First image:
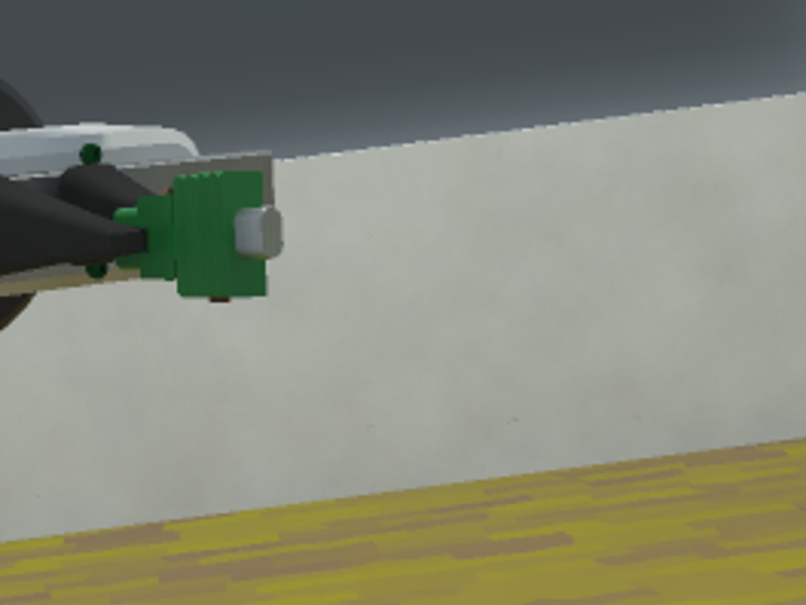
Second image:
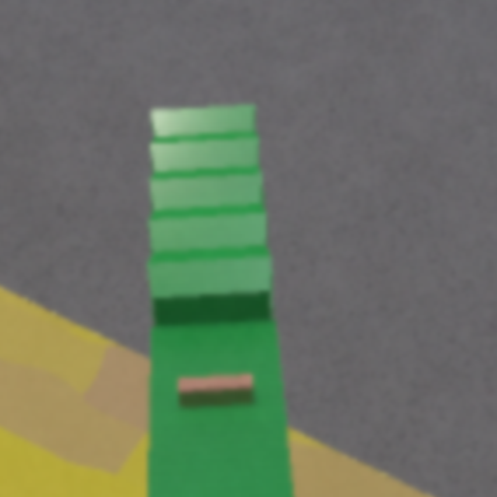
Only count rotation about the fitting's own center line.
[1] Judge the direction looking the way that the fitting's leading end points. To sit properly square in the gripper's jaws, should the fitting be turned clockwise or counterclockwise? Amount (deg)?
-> Clockwise, 4.2°

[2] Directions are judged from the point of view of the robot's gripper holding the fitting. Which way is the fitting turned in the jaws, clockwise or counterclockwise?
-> Counterclockwise

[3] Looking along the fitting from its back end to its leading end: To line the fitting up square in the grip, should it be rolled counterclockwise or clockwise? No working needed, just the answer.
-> Clockwise

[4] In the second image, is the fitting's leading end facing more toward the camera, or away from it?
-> Away
